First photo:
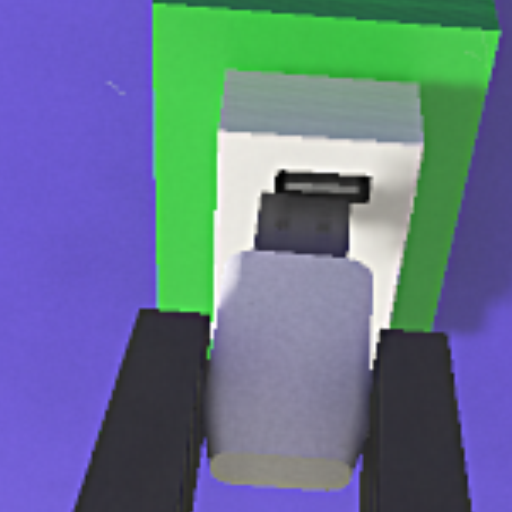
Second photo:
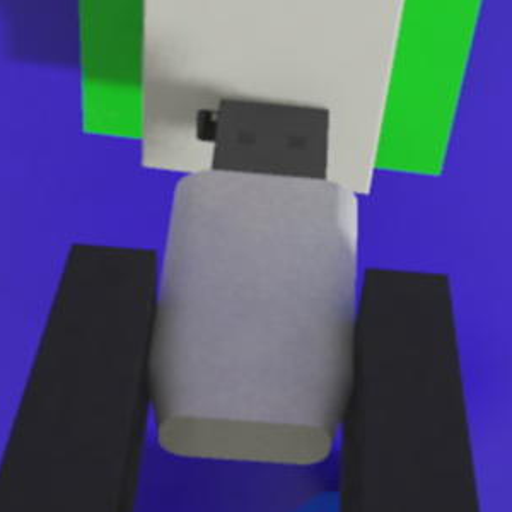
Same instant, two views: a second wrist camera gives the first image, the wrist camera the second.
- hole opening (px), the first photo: [322, 187]
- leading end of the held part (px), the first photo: [304, 206]
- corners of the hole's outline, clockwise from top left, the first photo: [276, 169], [372, 175], [368, 204], [273, 198]
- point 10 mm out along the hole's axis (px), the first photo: [322, 241]
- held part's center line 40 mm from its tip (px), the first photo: [281, 471]
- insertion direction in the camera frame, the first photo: [-0.04, -0.65, 0.76]
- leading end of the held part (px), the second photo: [273, 116]
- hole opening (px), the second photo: [253, 131]
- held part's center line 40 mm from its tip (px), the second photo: [245, 439]
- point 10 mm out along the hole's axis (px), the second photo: [241, 199]
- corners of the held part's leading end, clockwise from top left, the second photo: [220, 97], [330, 107], [326, 136], [218, 126]
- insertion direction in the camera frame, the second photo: [0.05, -0.67, 0.74]
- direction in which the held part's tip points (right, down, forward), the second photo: [0.00, -0.66, 0.75]
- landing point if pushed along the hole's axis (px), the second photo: [274, 114]
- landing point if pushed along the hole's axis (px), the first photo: [304, 204]
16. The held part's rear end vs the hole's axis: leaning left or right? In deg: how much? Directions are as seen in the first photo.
left, 3 degrees
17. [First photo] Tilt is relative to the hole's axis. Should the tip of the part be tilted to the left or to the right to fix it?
The tip should be tilted to the left.
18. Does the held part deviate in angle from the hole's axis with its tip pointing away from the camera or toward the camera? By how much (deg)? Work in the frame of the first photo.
toward, 1 degree
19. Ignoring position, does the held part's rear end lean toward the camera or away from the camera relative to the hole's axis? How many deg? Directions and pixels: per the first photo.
away, 1 degree
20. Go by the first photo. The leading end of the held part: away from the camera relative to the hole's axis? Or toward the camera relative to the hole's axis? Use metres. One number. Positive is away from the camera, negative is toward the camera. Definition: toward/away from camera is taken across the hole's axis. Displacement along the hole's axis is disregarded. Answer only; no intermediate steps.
0.0031
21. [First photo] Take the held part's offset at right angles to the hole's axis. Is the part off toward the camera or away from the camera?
away from the camera
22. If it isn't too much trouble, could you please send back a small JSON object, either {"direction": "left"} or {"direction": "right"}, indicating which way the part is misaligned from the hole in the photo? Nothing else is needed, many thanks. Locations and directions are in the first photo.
{"direction": "left"}
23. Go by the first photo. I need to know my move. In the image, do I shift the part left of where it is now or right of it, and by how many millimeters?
Right of it, 2.4 mm
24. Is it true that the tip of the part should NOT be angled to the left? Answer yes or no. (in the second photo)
yes
